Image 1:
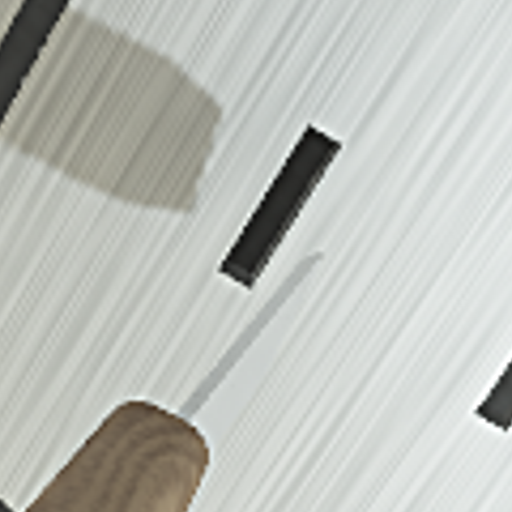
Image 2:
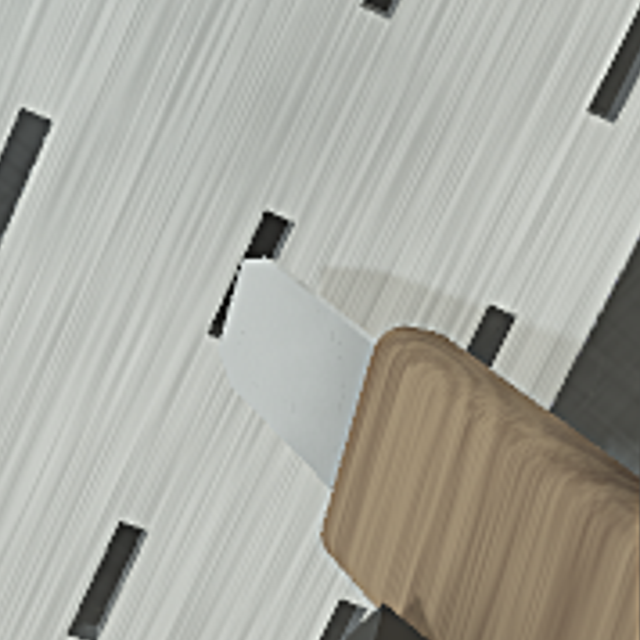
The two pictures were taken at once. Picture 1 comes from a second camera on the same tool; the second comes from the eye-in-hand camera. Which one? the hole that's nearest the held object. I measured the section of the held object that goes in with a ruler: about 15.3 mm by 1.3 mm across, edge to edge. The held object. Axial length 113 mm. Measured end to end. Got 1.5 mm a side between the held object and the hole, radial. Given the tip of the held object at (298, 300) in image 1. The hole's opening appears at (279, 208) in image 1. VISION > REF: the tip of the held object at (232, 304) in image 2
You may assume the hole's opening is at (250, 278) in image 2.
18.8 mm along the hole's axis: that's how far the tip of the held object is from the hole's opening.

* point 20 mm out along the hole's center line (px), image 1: (277, 270)
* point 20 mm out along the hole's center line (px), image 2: (254, 333)
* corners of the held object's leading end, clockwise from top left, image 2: (242, 258), (248, 259), (222, 350), (217, 349)
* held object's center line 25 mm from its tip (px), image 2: (299, 365)
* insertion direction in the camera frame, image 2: [-0.20, -0.36, 0.91]
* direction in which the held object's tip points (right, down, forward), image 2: [-0.45, -0.28, 0.85]
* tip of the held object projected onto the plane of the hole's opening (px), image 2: (230, 254)
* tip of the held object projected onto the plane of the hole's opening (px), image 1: (299, 240)
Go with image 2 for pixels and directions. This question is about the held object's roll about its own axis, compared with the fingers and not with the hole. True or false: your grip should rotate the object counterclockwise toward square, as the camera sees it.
False
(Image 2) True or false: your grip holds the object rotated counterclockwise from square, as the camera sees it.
True
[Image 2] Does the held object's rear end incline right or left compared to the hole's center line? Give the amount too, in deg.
16° right
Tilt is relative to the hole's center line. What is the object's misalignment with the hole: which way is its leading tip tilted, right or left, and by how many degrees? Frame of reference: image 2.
Left, 16 degrees
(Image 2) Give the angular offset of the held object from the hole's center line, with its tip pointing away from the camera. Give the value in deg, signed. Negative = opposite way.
3
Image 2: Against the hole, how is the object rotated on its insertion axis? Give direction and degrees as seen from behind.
Anticlockwise 7°
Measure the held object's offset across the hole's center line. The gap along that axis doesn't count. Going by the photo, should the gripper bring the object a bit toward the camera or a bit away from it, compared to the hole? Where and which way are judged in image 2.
A bit away from the camera, 3.4 mm.
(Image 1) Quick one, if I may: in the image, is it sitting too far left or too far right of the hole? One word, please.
right
